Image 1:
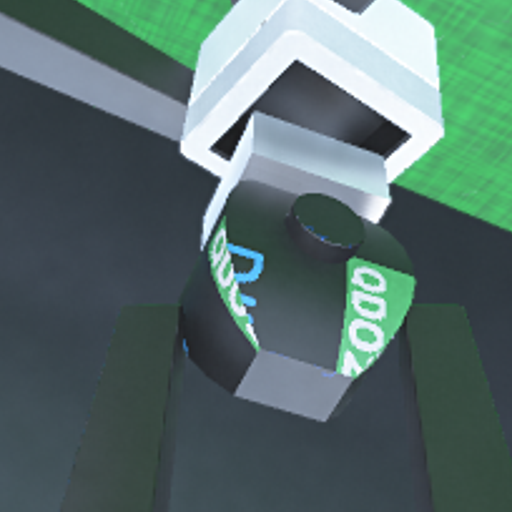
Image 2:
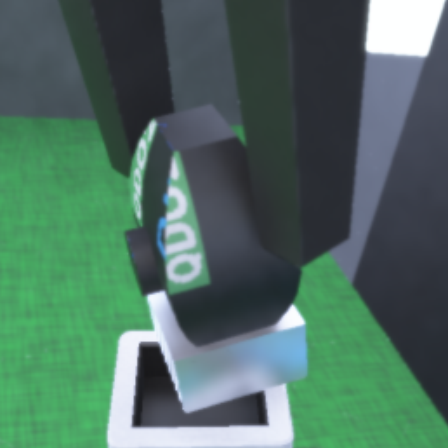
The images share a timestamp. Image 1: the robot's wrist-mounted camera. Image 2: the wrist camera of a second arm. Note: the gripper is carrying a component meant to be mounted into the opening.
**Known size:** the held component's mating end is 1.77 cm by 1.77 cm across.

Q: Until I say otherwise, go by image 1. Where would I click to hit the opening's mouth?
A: (309, 142)
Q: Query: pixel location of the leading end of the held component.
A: (292, 183)
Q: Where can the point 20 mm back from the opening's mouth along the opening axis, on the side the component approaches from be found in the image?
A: (302, 254)
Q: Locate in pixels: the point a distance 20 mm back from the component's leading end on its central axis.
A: (292, 285)
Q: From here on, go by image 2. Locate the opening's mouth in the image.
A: (199, 381)
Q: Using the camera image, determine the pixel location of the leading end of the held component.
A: (228, 357)
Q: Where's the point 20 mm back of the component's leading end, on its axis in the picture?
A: (210, 241)
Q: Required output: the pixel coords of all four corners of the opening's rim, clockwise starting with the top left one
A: (141, 344), (255, 342), (265, 423), (135, 425)
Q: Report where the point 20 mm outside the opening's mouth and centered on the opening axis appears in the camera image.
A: (197, 266)
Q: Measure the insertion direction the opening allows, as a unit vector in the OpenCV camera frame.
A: [0.02, 0.78, 0.63]
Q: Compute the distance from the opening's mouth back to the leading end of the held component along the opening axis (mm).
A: 4
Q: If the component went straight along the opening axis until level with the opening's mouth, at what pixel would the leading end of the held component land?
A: (227, 377)
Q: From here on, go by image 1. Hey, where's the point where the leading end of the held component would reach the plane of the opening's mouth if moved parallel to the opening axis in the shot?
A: (293, 164)
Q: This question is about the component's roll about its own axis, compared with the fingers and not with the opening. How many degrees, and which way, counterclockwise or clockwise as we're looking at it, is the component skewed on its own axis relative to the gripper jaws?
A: 23.1 degrees clockwise
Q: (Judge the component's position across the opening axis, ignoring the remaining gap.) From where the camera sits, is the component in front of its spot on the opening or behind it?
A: behind
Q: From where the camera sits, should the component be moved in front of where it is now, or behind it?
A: in front
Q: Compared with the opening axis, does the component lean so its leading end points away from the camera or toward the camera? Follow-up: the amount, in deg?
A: 6.9 degrees away
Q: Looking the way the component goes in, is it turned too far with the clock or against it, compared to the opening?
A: Against it
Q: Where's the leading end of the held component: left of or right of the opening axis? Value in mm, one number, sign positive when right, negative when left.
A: -2
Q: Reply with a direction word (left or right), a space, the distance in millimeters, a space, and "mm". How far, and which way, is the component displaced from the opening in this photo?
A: left 2 mm
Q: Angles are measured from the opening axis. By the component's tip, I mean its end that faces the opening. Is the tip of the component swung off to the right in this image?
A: No.
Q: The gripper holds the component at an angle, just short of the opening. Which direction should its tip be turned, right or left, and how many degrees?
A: Right, 2.8 degrees
